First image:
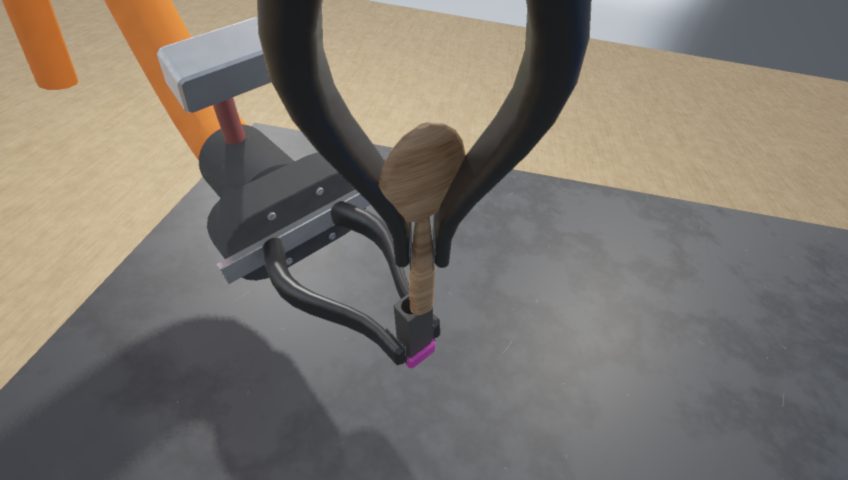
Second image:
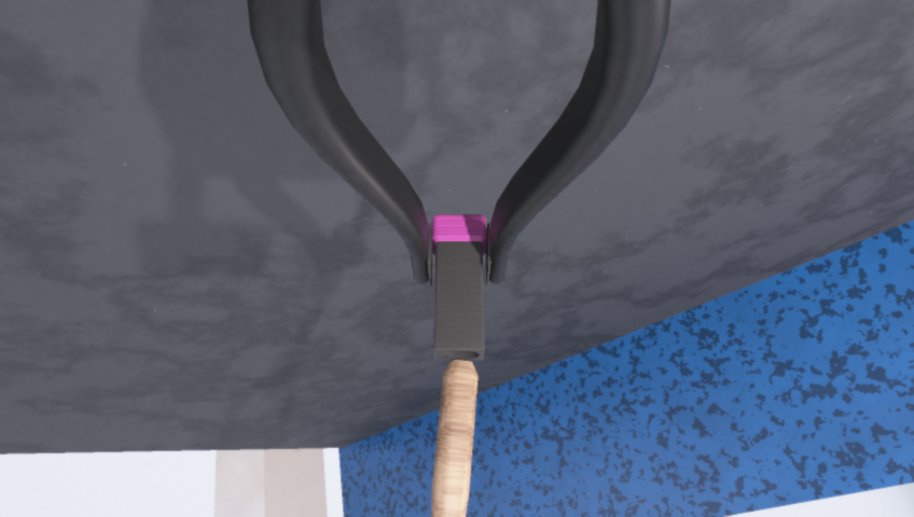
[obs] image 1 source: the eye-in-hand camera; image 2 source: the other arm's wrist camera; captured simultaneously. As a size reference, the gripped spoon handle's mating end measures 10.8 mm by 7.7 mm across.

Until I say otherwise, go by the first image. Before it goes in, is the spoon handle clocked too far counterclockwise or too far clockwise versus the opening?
clockwise
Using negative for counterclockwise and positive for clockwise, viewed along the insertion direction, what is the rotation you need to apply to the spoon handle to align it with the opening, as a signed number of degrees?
-14°
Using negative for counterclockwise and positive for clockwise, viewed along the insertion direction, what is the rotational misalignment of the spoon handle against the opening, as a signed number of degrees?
+14°
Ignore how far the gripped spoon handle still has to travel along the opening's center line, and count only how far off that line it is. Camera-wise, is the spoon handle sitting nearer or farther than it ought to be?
nearer
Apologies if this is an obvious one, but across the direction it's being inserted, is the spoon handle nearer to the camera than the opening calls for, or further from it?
nearer
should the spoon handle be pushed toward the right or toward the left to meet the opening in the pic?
toward the left
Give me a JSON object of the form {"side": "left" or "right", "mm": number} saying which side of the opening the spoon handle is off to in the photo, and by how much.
{"side": "right", "mm": 4}
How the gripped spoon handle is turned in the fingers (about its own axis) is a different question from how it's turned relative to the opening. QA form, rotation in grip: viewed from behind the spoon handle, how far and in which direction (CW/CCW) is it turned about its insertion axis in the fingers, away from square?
26° CCW
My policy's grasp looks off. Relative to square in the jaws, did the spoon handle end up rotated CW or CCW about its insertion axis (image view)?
CCW
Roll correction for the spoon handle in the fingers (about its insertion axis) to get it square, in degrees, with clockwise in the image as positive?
26°
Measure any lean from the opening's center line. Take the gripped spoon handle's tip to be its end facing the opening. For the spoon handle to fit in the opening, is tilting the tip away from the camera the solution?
No
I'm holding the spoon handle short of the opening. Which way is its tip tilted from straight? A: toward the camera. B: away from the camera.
B
